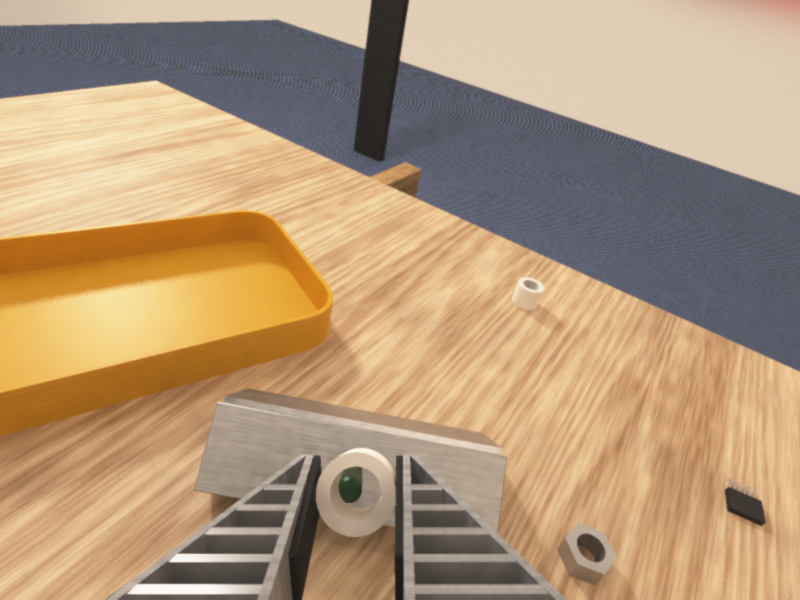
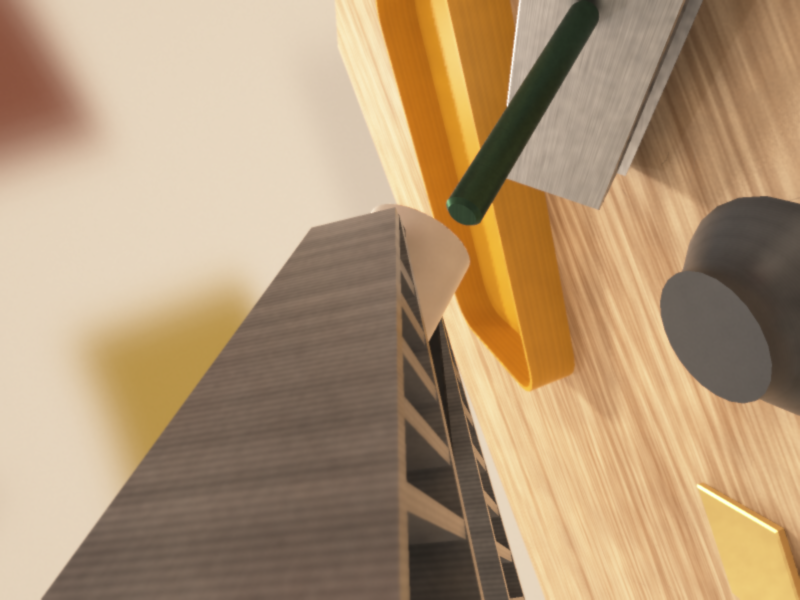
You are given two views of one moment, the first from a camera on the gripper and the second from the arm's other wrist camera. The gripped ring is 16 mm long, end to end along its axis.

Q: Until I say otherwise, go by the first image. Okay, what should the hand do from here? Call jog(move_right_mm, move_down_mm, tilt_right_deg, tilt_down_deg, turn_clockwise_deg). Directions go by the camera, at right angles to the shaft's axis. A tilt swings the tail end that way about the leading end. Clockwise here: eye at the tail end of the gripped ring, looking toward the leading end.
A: jog(-3.3, 2.6, 4, 0, 0)
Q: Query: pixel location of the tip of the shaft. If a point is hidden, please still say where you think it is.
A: (349, 490)
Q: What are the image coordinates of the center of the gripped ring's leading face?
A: (361, 484)
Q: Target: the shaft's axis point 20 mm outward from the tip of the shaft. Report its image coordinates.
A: (347, 501)
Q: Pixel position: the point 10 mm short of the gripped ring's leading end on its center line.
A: (357, 490)
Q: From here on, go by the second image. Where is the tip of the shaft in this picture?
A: (461, 214)
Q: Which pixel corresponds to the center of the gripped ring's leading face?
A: (419, 240)
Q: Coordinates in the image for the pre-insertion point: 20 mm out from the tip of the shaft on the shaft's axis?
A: (407, 303)
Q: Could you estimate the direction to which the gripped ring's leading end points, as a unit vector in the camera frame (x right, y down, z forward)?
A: [0.47, -0.82, 0.32]
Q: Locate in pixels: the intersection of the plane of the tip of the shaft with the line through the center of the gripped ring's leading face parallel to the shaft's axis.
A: (446, 198)
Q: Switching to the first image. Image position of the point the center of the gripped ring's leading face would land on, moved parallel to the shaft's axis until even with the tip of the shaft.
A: (361, 480)
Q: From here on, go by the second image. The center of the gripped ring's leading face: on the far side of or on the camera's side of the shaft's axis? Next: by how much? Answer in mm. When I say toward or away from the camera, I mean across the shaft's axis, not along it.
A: 2 mm to the camera's side
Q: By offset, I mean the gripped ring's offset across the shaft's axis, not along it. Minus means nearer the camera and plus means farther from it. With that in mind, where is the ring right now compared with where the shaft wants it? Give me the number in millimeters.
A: -2 mm
